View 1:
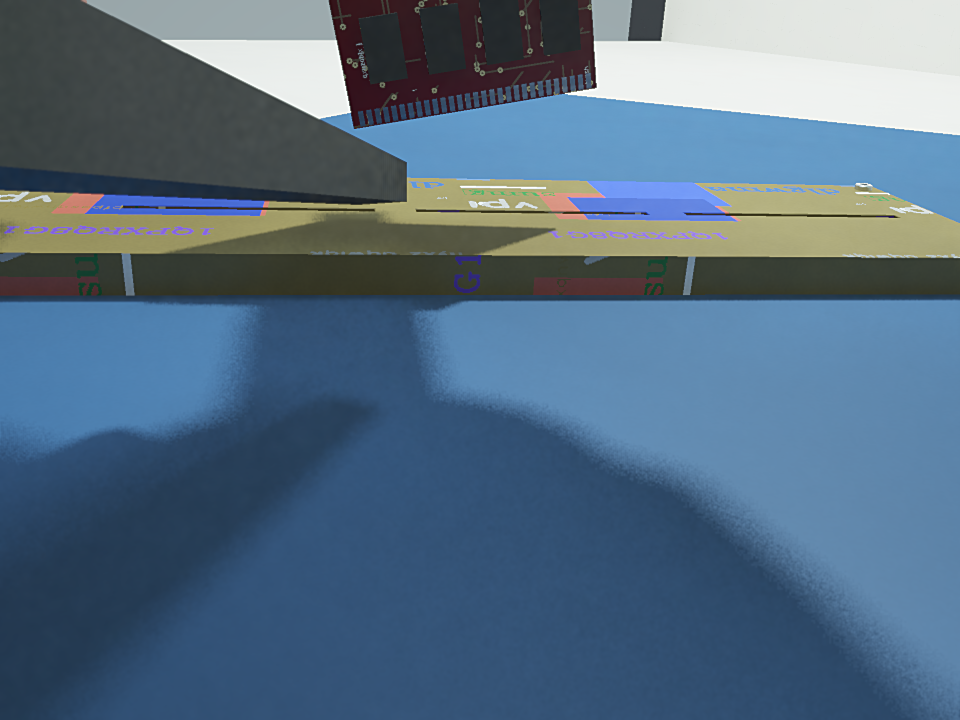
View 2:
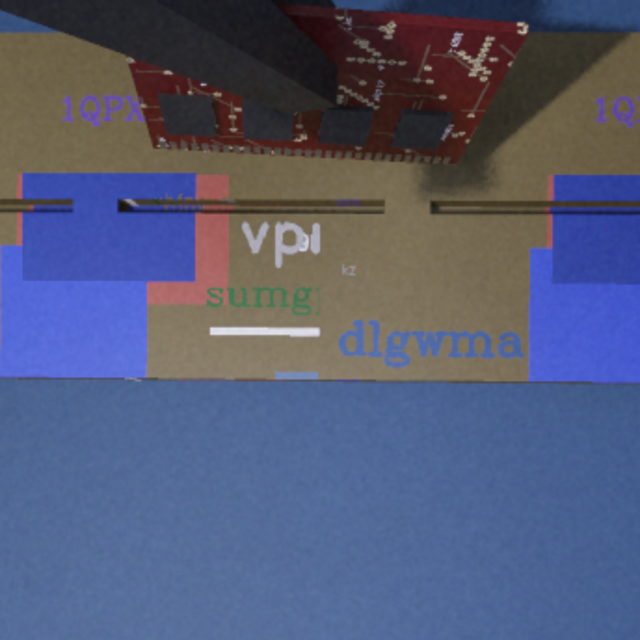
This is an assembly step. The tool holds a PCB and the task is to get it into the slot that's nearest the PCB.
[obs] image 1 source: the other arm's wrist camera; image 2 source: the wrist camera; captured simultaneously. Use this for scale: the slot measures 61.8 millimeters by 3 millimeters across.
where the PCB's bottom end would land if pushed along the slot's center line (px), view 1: [471, 214]
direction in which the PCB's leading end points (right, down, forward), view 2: [-0.16, 0.07, 0.98]
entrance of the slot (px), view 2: [250, 206]

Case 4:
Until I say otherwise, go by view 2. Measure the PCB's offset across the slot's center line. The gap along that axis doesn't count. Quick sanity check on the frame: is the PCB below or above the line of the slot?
Above

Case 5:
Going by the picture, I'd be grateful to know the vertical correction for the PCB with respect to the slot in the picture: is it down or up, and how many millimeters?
Down, 4 mm
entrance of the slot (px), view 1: [533, 211]
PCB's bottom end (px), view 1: [476, 108]
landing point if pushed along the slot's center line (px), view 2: [324, 188]
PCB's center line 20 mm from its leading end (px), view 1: [465, 22]
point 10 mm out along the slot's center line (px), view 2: [241, 195]

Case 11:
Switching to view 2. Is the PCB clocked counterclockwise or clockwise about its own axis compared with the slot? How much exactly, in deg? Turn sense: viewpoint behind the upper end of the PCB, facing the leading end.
counterclockwise, 1°

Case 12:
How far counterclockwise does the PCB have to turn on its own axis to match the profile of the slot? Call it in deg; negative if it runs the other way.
-1
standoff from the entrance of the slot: 27 mm

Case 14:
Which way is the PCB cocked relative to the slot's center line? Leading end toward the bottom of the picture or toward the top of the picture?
down

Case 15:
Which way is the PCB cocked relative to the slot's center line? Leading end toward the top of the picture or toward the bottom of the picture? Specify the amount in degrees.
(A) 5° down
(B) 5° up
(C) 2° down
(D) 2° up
A
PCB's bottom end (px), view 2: [308, 153]
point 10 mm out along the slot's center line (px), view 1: [536, 173]

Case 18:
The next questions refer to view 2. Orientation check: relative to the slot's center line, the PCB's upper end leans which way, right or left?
right

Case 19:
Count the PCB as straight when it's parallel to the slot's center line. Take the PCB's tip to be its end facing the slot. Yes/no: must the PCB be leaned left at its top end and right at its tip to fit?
yes
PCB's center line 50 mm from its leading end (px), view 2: [325, 21]
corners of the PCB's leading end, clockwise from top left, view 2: [158, 141], [450, 157], [450, 165], [158, 149]
